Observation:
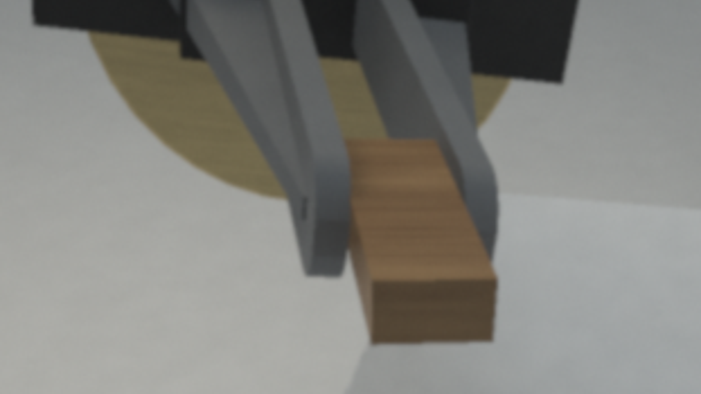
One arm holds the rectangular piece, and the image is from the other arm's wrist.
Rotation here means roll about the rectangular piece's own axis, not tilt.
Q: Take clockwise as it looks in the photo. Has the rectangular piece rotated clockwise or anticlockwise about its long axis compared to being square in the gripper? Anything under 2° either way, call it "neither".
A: Anticlockwise
